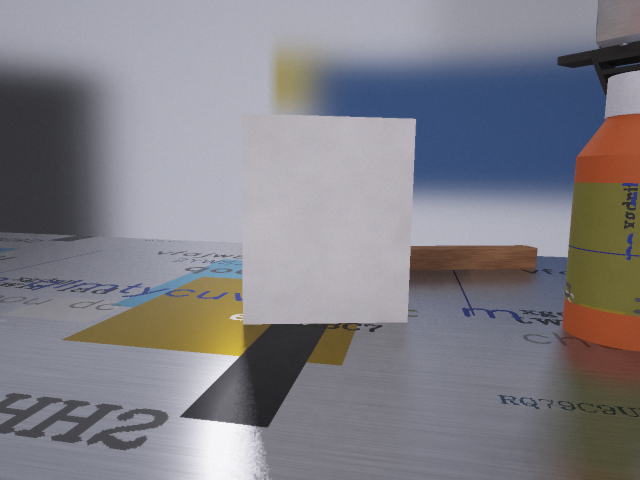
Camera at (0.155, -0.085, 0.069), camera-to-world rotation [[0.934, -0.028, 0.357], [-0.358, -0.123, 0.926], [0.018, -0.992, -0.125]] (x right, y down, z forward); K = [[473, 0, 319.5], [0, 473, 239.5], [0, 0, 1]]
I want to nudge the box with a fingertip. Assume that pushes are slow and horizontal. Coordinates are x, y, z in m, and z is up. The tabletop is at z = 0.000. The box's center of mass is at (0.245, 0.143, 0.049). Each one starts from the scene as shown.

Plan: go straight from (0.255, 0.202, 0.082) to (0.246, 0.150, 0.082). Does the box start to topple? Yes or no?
Yes

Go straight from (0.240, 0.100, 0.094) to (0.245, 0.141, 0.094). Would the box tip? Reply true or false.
true
